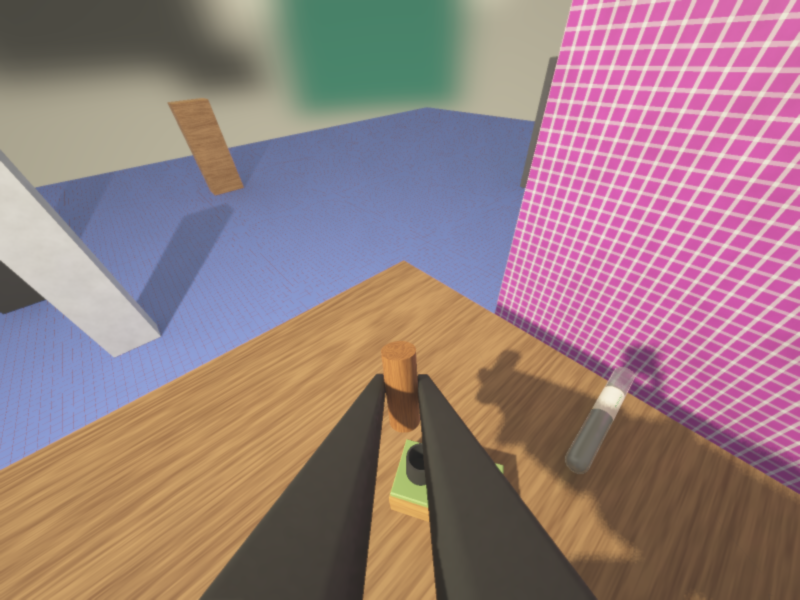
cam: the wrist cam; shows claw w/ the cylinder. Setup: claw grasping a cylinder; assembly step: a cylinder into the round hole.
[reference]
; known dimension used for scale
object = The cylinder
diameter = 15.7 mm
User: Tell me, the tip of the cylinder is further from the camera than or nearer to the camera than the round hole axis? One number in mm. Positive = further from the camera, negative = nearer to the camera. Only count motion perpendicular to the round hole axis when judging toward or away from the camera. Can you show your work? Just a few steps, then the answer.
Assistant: Leading end at (404, 420), round hole at (421, 457)
Gap along the axis ≈ 44.2 mm
Pushed straight in, it lands at (403, 466)
Its miss has a component of 10.3 px nearer to the camera
Scale that way ≈ 1.62 px/mm
Offset = 10.3 / 1.62 = 6.4 mm
Answer: -6.4
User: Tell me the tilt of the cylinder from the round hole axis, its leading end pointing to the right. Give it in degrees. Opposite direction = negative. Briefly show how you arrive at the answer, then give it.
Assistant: Leading end at (404, 420)
30 mm back along its center line: (400, 373)
If it were straight, that would be at (405, 379)
The difference has a component of 5.7 px to the left
At about 2.17 px/mm, that's 5.7 / 2.17 = 2.6 mm
Its tail end leans asin(2.6 / 30) = 5° that way, so its leading end points to the right
Answer: 5
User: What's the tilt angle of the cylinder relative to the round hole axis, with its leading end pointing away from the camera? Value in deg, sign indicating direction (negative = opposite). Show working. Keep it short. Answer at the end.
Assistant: Leading end at (404, 420)
30 mm back along its center line: (400, 373)
If it were straight, that would be at (405, 379)
The difference has a component of 6.2 px further from the camera
At about 1.61 px/mm, that's 6.2 / 1.61 = 3.9 mm
Its tail end leans asin(3.9 / 30) = 7° that way, so its leading end points nearer to the camera
Answer: -7
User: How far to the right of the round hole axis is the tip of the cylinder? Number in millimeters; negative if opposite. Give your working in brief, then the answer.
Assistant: Leading end at (404, 420), round hole at (421, 457)
Gap along the axis ≈ 44.2 mm
Pushed straight in, it lands at (403, 466)
Its miss has a component of 16.9 px to the left
Scale that way ≈ 1.65 px/mm
Offset = 16.9 / 1.65 = 10.2 mm
Answer: -10.2
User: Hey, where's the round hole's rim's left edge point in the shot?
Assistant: (408, 456)
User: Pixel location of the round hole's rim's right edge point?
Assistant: (434, 458)
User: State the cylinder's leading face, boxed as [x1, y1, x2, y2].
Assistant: [389, 409, 419, 432]
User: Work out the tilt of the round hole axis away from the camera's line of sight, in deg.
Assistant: 30
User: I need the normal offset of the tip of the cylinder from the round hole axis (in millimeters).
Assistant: 12.1
